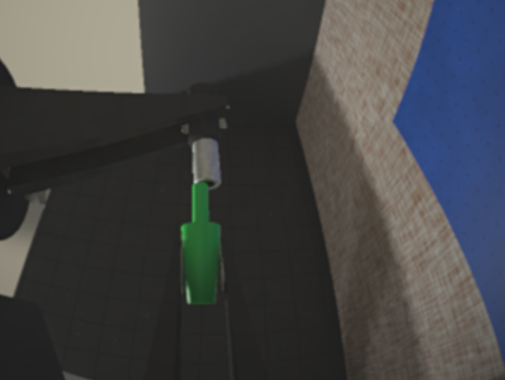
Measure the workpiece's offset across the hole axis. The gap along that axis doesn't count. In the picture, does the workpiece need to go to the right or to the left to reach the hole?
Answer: It needs to go to the right.
